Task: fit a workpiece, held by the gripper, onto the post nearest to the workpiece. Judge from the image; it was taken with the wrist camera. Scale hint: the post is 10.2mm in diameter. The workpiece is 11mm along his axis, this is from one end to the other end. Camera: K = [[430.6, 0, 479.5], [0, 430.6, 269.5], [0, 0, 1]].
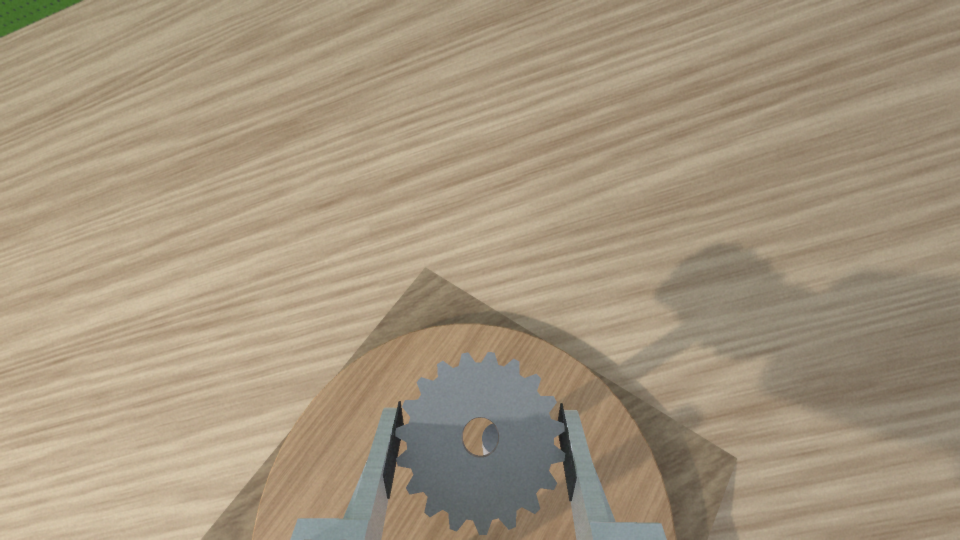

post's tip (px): (496, 438)
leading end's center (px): (480, 436)
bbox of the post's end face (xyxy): [482, 422, 511, 454]
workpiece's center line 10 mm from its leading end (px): (480, 437)
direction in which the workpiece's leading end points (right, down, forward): [0.00, 0.34, 0.94]
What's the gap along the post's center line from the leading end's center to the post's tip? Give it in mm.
Hard to tell from nearly end-on: roughly 0 to 17 mm. A side view would settle it.
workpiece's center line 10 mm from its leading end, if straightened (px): (479, 432)
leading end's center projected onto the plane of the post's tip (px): (480, 439)
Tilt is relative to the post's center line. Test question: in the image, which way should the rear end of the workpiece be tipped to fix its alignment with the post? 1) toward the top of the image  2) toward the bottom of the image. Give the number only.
1
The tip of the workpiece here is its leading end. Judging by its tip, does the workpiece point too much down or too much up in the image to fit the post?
up
